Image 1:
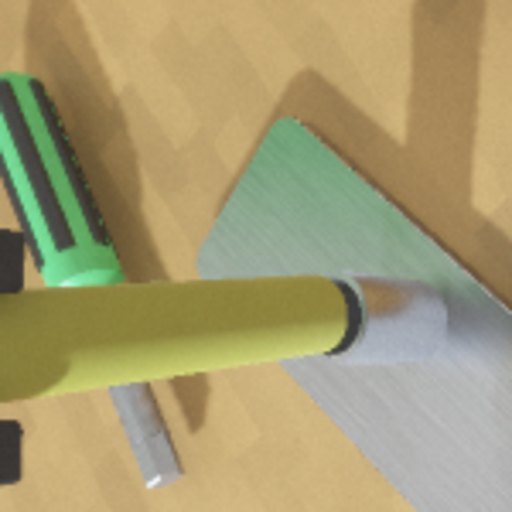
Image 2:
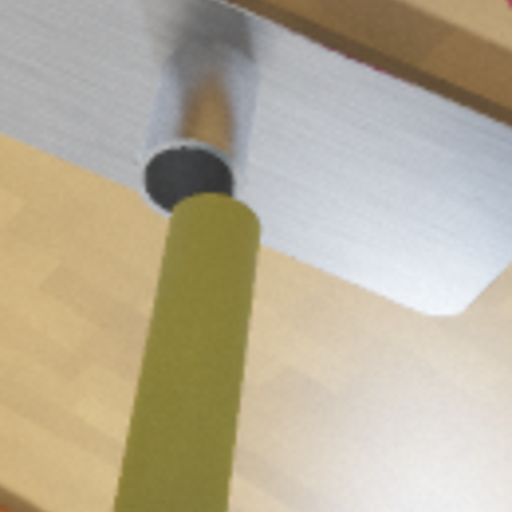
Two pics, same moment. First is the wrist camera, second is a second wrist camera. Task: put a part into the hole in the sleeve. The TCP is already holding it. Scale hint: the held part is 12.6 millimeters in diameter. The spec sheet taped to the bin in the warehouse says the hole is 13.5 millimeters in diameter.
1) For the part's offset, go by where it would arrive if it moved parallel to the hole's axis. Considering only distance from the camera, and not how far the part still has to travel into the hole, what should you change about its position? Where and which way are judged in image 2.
Move it farther from the camera
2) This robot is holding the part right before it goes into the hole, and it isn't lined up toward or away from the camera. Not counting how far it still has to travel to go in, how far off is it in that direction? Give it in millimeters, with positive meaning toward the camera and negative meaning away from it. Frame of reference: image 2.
+2.1 mm
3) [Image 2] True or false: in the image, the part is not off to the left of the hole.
True
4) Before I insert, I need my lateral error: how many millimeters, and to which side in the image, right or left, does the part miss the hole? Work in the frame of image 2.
4.7 mm, right
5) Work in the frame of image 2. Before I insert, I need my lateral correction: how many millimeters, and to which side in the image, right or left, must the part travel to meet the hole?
4.7 mm, left
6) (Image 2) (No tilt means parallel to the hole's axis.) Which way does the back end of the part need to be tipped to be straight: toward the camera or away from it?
The back end needs to be tipped toward the camera.
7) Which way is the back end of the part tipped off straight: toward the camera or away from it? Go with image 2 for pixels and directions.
The back end is tipped away from the camera.
